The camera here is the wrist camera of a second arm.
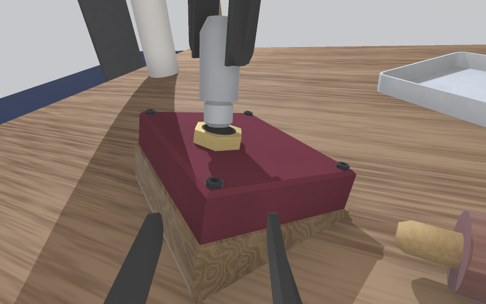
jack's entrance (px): (219, 128)

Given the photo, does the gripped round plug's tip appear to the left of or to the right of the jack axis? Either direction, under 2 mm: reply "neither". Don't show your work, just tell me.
neither
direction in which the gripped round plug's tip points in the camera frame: [-0.05, 0.96, 0.27]
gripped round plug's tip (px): (218, 125)

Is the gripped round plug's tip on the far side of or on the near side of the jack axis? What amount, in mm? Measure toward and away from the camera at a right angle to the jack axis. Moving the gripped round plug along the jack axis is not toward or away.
2 mm to the far side

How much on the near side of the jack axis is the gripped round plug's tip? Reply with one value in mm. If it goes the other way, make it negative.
-2
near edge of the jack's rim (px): (218, 133)
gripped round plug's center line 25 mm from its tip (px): (219, 78)
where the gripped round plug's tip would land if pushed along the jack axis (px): (217, 127)
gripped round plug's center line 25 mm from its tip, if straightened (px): (224, 79)
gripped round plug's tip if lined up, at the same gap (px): (219, 127)

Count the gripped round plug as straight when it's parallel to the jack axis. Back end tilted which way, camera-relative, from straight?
Away from the camera.
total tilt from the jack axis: 9°
